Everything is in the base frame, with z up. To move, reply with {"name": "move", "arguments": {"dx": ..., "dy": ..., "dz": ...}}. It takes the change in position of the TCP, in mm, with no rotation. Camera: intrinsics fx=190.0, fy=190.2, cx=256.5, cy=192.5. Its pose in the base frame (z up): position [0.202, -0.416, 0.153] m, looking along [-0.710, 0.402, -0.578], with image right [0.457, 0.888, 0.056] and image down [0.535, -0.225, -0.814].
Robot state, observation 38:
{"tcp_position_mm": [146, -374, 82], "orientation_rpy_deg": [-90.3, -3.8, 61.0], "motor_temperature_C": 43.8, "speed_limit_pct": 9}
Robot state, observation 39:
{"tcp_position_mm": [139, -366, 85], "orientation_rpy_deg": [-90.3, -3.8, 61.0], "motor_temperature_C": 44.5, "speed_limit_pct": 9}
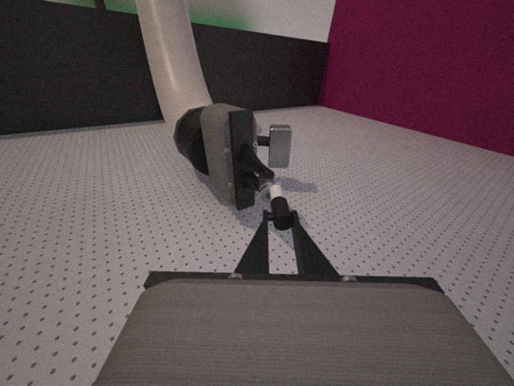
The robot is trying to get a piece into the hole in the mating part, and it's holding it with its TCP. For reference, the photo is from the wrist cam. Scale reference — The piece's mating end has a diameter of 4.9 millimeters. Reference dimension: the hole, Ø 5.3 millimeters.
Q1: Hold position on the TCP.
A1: {"name": "move", "arguments": {"dx": 0, "dy": 0, "dz": 0}}

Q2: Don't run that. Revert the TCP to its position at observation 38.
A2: {"name": "move", "arguments": {"dx": 7, "dy": -8, "dz": -3}}
